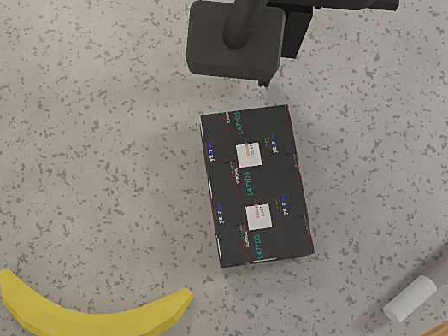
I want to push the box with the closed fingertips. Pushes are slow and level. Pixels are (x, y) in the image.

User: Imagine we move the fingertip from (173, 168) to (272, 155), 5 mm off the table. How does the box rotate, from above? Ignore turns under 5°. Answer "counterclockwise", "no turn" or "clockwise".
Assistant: clockwise
